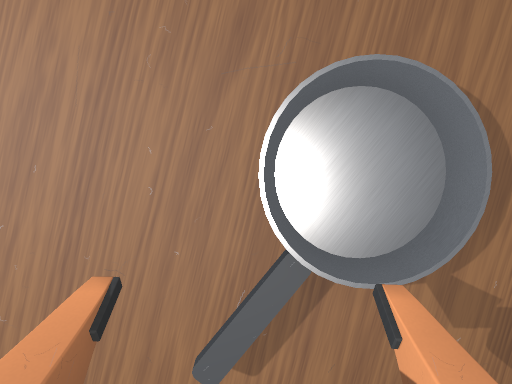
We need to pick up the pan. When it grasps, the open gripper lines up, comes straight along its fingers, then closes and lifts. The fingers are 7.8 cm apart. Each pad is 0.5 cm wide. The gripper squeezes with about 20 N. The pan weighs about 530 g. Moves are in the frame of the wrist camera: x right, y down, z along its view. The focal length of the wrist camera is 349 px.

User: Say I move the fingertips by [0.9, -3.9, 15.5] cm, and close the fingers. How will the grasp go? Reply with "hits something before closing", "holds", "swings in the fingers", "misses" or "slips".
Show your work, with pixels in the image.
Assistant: Open fingertips: [213, 176] and [316, 179]
Their height above the table: 1.5 cm
Way in: clear.
The fingers overlap it by 2.8 cm from their tips.
Width at the pads: 0.8 cm
Once gripped, the pads press on it about 15° from head-on.
Weight: about 530 g
Center of mass: [356, 181]
That's more twist than the pads can resist.
Answer: swings in the fingers

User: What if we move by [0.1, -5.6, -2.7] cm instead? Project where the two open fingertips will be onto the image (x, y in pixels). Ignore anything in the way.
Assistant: [80, 66] and [418, 78]

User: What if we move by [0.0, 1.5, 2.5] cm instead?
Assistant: [147, 303] and [351, 308]

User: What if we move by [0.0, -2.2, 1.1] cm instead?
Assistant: [134, 208] and [362, 215]
